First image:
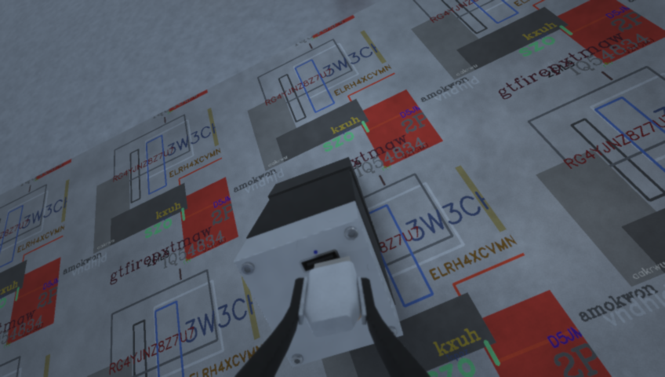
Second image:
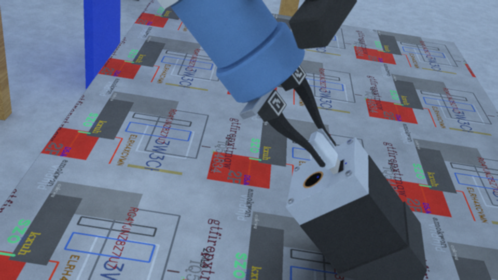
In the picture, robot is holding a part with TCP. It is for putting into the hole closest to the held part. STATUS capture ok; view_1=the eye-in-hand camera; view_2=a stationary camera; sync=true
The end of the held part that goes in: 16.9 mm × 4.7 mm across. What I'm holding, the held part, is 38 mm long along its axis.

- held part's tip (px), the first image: x=333, y=263
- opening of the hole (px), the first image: x=319, y=261
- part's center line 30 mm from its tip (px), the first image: x=332, y=309
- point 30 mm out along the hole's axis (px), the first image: x=316, y=304
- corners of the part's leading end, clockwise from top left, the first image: x=314, y=263, x=349, y=255, x=351, y=264, x=317, y=271
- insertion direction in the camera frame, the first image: [0.01, -0.31, 0.95]
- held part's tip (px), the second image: x=337, y=168
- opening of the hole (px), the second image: x=340, y=166
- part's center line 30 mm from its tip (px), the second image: x=318, y=143
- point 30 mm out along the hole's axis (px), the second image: x=322, y=141
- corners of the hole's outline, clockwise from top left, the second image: x=338, y=162, x=343, y=159, x=343, y=170, x=337, y=172
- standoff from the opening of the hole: 3.1 mm
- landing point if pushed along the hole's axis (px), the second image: x=338, y=170
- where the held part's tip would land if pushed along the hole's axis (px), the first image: x=333, y=260
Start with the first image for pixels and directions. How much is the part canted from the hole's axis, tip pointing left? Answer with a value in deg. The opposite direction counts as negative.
-0.4
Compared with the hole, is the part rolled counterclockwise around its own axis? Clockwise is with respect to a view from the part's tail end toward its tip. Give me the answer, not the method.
no
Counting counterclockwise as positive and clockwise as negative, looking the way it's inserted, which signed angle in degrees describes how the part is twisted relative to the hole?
-5.4°
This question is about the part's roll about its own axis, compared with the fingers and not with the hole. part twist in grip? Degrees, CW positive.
-15.5°
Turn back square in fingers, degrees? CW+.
+15.5°
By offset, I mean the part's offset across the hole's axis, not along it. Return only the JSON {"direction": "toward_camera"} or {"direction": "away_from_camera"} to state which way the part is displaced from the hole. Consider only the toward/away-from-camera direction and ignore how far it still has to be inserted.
{"direction": "toward_camera"}
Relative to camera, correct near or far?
Far
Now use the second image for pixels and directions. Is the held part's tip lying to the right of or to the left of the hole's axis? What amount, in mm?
left, 3.8 mm
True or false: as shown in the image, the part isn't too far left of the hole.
False
